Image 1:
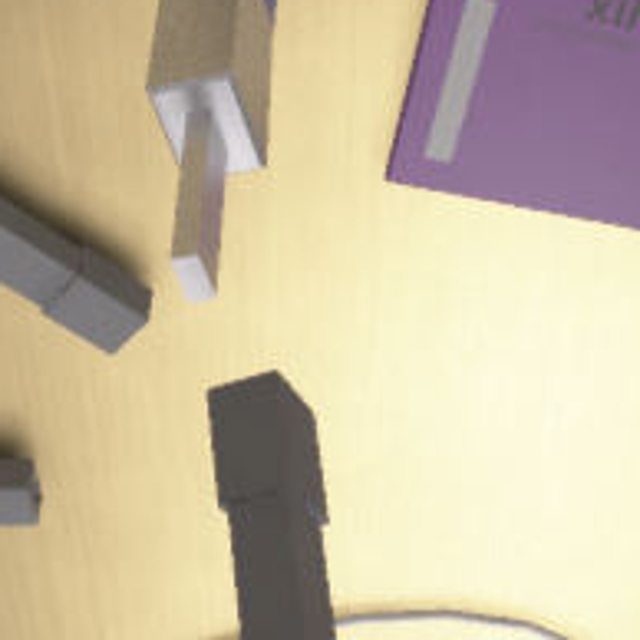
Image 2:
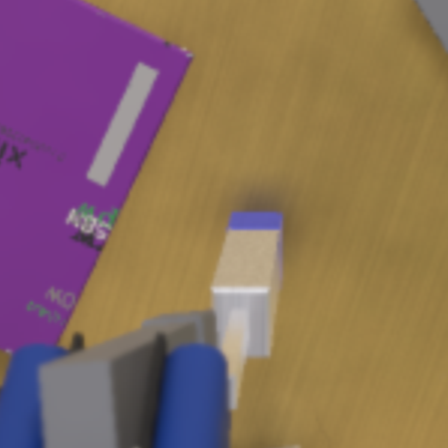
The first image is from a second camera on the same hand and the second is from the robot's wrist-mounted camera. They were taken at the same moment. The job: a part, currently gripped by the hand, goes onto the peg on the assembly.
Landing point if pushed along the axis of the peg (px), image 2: [197, 326]
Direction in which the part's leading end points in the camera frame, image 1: [-0.17, -0.92, 0.36]
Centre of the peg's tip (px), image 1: [193, 279]
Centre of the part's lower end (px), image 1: [261, 400]
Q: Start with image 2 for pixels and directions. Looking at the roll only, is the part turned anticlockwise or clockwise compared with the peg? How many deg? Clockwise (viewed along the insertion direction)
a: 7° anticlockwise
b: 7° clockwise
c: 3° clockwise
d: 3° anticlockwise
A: a
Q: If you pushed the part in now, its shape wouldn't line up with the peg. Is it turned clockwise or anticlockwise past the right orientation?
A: It's turned anticlockwise past it.
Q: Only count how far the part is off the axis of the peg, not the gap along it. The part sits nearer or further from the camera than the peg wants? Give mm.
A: Nearer, 9.3 mm.
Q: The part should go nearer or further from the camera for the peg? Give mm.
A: Further, 9.3 mm.
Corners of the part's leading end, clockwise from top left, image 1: [203, 387], [277, 366], [316, 412], [247, 431]
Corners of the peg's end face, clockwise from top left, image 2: [215, 375], [235, 375], [235, 409], [216, 409]
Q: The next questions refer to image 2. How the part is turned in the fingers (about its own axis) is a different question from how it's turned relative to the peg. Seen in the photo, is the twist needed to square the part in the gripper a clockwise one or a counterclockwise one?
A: It's a clockwise twist.
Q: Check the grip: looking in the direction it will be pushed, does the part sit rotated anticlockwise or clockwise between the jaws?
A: It sits rotated anticlockwise between the jaws.
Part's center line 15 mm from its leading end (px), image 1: [277, 530]
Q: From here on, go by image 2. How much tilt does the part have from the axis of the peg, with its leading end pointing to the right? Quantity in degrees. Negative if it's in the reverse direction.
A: 6
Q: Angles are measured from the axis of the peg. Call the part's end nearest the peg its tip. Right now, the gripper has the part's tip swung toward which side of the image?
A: Right
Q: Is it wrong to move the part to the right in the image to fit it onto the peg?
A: No
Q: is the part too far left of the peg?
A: yes
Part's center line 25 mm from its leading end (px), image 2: [158, 368]
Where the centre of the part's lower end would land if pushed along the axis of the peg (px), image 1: [263, 349]
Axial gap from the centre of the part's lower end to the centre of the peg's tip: 8.1 mm
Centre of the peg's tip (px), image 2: [225, 392]
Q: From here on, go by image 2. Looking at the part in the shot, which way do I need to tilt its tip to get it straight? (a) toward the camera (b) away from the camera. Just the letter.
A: a
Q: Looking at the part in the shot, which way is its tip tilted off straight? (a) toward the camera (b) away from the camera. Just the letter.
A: b
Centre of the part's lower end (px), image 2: [190, 348]
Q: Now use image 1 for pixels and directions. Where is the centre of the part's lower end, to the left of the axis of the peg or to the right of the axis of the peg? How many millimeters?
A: Right, 7.7 mm
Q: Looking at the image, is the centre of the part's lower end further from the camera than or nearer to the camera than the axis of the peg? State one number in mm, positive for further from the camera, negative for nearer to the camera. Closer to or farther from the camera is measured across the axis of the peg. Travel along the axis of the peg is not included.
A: 8.4
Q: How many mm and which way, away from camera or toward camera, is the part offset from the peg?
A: 8.4 mm away from the camera.
